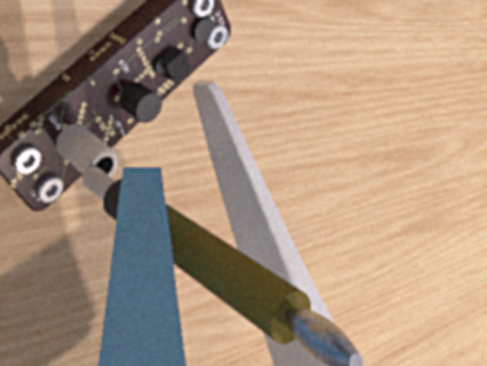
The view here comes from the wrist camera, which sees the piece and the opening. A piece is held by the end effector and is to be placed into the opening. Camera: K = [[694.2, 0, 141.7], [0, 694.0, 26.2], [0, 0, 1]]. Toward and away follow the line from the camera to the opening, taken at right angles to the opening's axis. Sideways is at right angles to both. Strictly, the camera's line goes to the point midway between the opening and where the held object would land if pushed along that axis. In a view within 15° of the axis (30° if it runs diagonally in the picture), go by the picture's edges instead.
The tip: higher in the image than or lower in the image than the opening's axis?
Lower

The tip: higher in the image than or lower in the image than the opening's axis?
Lower

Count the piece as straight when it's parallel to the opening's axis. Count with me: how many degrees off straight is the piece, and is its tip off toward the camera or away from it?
11 degrees, away from the camera.

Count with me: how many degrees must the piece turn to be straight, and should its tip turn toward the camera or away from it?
11 degrees, toward the camera.

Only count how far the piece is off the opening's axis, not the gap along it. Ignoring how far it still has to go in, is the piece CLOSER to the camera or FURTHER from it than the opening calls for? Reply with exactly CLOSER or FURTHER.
CLOSER

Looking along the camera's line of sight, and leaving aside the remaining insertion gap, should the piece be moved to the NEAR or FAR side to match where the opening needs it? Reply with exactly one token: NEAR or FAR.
FAR

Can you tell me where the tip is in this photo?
(90, 177)

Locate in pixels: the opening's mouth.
(103, 167)

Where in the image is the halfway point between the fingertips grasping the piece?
(142, 203)

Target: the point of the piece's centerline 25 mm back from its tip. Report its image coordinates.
(166, 230)

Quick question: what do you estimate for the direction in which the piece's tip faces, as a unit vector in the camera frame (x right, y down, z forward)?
[-0.54, -0.16, 0.82]

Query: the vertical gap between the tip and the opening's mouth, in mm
1

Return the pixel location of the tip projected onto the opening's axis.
(106, 169)

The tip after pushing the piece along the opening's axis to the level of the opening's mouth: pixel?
(87, 174)
